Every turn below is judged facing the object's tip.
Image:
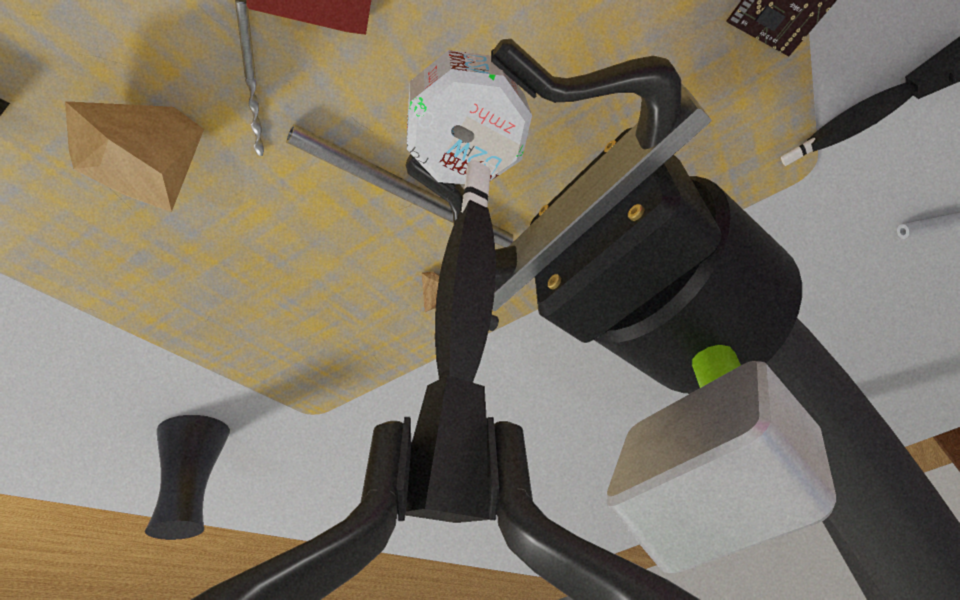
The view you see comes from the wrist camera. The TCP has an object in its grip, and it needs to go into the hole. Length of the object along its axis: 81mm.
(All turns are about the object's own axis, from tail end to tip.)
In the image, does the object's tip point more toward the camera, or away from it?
away
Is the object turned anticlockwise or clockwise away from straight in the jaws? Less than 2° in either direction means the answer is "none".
anticlockwise
